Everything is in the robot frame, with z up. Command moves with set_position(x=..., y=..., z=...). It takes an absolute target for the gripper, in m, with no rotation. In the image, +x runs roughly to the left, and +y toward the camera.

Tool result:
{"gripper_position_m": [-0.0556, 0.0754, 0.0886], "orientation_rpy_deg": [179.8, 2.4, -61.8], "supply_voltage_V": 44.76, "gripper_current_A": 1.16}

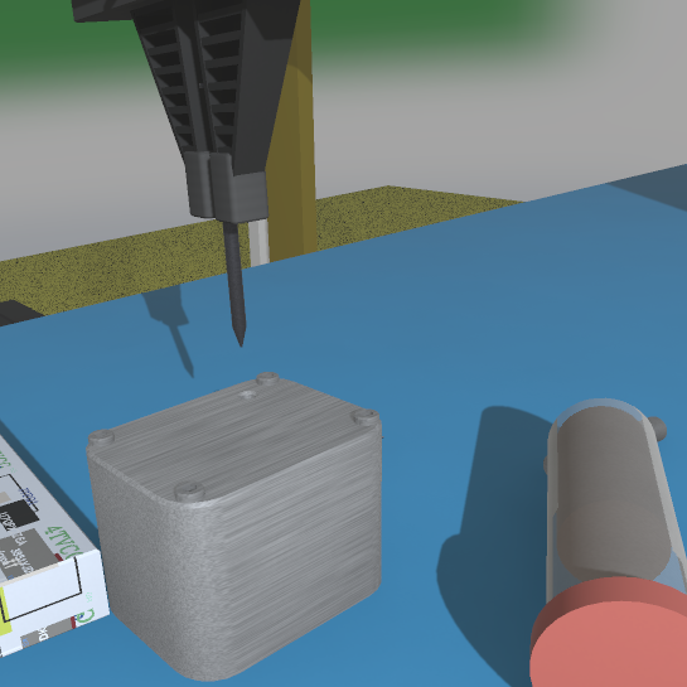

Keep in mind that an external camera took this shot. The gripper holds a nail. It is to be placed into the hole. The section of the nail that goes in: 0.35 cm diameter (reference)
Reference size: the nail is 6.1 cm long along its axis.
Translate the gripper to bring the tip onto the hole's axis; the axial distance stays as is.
set_position(x=-0.0564, y=0.0749, z=0.0886)
